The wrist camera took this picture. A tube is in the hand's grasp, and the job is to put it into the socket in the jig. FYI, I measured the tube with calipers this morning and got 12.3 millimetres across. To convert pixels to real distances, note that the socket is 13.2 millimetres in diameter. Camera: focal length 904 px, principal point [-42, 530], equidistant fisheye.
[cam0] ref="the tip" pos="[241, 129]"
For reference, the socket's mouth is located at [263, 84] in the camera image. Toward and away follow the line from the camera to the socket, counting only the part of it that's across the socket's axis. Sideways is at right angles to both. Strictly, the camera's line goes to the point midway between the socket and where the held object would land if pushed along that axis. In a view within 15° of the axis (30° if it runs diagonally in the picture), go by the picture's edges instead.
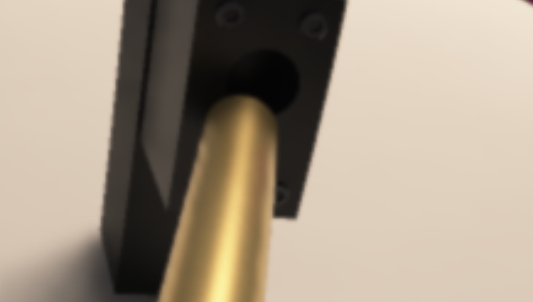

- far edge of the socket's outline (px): [281, 112]
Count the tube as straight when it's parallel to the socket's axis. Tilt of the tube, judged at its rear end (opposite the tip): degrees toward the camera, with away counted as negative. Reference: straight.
13.0°
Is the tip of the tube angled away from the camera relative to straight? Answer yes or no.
yes
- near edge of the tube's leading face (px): [223, 99]
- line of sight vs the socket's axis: 28.1 degrees
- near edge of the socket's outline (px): [244, 54]
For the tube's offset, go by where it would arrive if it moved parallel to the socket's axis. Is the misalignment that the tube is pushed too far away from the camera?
Yes
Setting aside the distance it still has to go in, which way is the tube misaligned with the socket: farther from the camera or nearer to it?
Farther
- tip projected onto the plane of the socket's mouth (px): [231, 114]
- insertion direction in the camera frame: [0.00, -0.78, 0.63]
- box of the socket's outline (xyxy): [226, 49, 300, 118]
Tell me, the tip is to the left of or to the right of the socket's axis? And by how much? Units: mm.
7.6 mm left
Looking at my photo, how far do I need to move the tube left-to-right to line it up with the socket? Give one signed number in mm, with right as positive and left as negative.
+7.6 mm
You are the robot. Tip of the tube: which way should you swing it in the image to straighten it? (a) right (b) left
b
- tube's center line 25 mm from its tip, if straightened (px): [283, 205]
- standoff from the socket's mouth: 6.4 mm
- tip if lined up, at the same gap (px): [274, 99]
